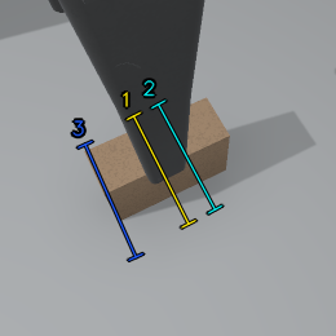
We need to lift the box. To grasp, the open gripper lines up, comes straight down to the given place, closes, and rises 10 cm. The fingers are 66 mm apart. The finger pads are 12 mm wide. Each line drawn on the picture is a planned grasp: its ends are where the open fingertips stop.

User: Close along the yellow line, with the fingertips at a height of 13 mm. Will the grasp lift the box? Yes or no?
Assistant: Yes
